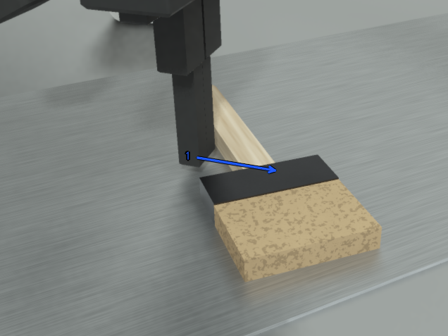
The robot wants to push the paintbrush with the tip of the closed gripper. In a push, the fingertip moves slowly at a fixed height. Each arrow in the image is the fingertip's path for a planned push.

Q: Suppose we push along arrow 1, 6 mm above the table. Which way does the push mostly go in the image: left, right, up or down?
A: right

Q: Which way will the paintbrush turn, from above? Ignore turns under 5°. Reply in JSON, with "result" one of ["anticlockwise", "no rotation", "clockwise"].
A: {"result": "clockwise"}
